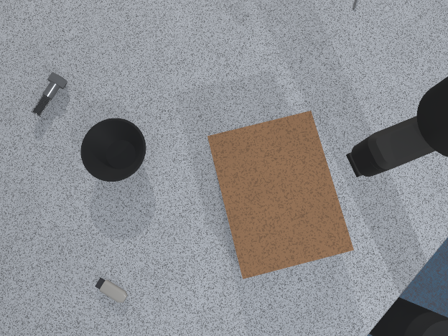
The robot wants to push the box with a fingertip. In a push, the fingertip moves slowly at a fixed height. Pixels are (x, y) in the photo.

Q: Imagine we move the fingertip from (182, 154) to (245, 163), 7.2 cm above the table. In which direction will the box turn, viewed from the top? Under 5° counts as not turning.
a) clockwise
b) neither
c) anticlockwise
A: a
